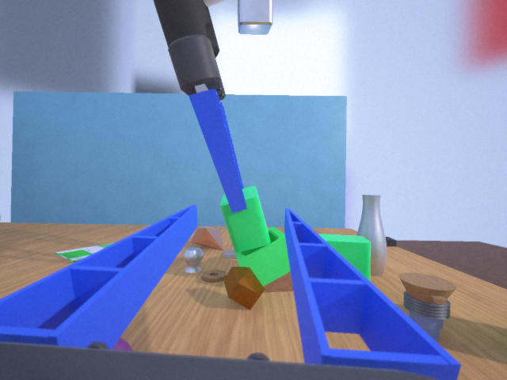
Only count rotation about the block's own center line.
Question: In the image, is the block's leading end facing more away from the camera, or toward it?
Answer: Away
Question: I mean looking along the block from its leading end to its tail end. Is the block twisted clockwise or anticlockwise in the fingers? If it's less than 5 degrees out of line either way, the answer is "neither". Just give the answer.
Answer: neither
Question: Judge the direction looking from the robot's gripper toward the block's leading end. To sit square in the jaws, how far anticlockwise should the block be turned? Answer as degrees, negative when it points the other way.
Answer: 1
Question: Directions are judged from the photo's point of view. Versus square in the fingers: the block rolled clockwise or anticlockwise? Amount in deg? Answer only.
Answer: Clockwise, 1 degree
